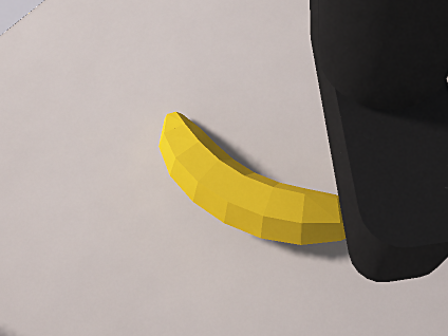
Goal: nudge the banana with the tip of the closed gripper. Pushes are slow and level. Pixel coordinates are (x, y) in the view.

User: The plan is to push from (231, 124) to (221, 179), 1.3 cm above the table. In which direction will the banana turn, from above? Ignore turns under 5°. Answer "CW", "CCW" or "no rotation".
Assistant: CCW
